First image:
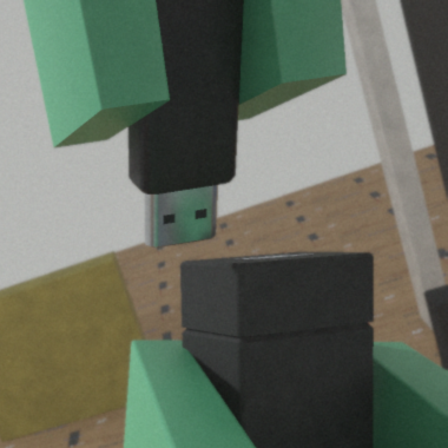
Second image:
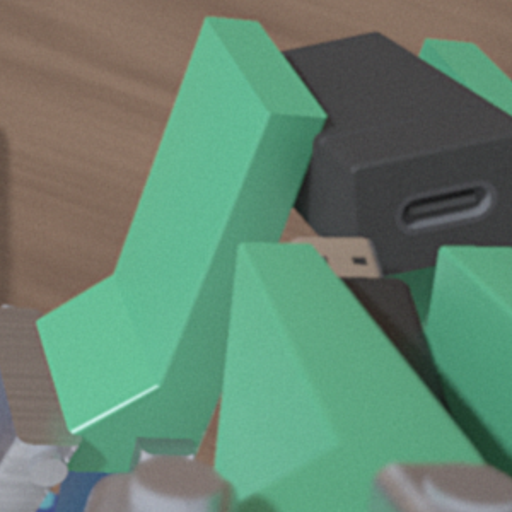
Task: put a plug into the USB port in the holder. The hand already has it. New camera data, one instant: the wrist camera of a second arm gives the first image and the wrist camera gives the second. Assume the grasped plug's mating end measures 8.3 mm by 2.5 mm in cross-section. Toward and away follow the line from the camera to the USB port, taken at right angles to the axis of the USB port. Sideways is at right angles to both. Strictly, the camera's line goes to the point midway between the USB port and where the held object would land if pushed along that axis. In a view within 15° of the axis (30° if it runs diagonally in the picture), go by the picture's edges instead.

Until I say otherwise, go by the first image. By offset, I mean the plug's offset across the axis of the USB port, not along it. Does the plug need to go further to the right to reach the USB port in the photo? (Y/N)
Y

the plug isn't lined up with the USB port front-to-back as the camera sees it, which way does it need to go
back, away from the camera

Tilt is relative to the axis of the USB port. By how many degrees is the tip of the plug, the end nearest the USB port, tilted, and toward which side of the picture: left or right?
3° to the left

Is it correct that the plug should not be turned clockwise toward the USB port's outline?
Yes

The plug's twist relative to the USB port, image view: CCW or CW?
CW

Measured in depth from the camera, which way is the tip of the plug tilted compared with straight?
Away from the camera

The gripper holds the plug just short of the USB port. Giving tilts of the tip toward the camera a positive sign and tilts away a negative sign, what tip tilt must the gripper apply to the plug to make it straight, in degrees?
+21°
